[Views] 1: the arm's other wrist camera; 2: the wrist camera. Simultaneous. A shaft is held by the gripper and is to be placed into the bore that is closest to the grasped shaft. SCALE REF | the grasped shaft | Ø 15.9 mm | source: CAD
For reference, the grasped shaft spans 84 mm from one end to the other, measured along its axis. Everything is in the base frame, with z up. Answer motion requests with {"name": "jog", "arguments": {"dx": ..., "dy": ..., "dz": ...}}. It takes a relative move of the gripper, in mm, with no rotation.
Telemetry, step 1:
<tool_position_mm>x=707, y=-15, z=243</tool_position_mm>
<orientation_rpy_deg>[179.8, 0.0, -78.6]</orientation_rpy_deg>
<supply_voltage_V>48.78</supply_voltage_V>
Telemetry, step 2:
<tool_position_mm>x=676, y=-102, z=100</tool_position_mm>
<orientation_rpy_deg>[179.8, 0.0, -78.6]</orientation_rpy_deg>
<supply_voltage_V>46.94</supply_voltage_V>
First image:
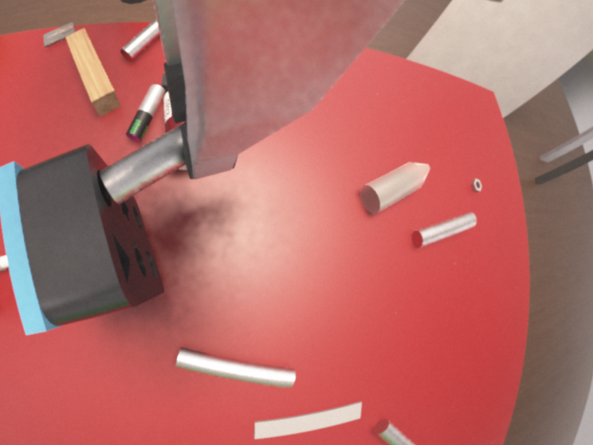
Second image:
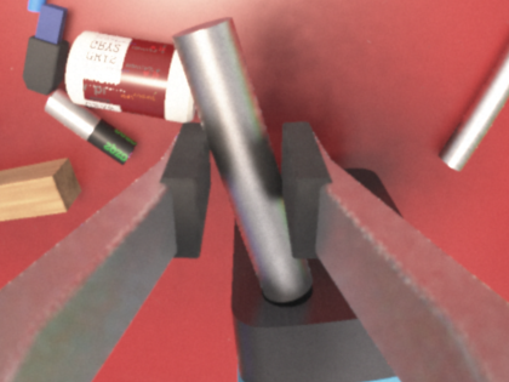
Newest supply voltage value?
46.94 V
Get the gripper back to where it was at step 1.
{"name": "jog", "arguments": {"dx": 31, "dy": 87, "dz": 143}}
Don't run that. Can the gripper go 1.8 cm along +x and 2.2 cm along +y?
{"name": "jog", "arguments": {"dx": 18, "dy": 22, "dz": 0}}
